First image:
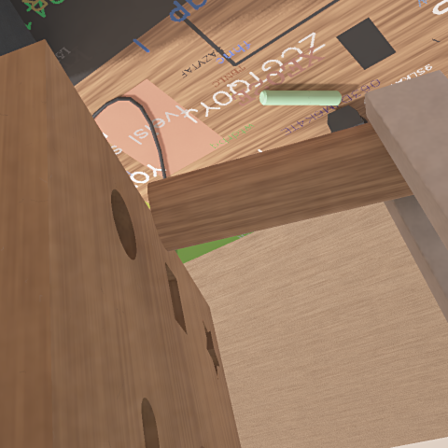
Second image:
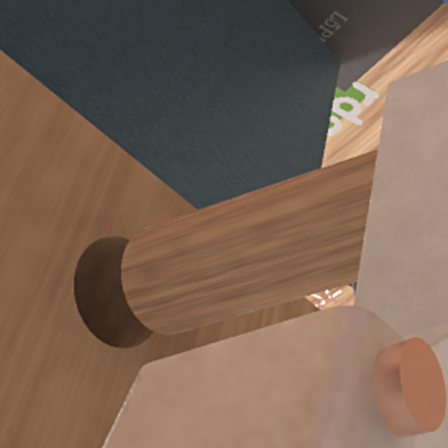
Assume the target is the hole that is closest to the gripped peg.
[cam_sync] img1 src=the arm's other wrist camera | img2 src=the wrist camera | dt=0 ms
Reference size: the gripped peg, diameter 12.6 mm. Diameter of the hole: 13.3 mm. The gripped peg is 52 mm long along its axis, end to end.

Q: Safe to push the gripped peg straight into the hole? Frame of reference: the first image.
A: Yes. It's lined up and straight, so slide it straight in.
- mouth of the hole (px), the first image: [124, 223]
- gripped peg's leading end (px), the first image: [158, 216]
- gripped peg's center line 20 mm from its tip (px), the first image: [272, 187]
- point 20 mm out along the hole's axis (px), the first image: [232, 195]
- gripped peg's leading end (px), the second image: [164, 279]
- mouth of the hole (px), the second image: [120, 291]
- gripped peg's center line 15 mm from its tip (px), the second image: [271, 245]
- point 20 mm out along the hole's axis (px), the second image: [259, 246]
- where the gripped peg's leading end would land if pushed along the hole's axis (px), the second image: [119, 293]
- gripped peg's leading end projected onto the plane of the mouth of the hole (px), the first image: [124, 225]
